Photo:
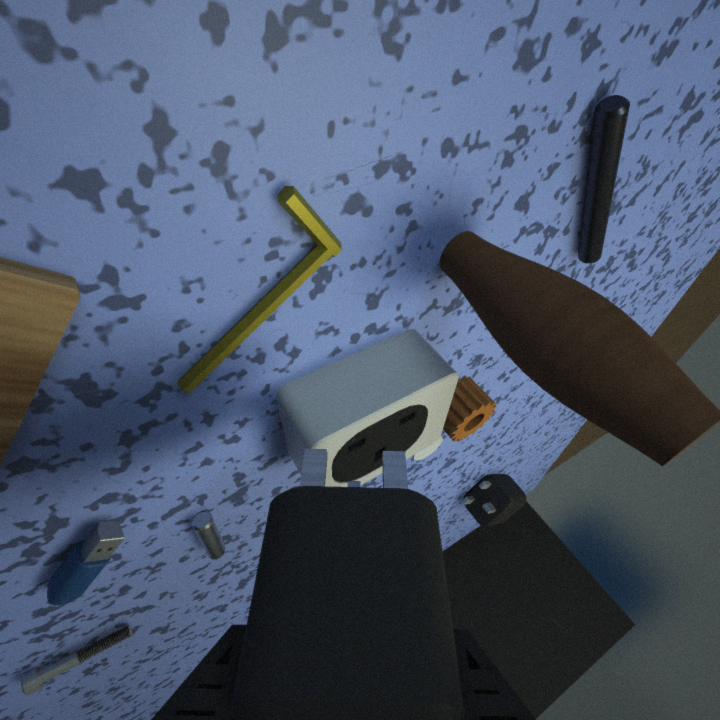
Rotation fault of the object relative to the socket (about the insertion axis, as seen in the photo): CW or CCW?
CW
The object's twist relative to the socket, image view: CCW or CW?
CW
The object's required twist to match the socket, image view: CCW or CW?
CCW
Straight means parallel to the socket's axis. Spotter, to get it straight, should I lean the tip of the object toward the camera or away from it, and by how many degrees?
Toward the camera, 21°
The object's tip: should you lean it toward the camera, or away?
toward
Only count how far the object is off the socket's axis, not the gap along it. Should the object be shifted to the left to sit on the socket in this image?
No
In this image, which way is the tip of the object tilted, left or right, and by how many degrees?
Right, 27 degrees
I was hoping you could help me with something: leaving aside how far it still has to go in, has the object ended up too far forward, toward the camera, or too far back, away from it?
forward
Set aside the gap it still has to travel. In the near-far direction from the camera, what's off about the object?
It's too near the camera.
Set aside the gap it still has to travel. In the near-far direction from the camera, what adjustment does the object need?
Move it farther from the camera.
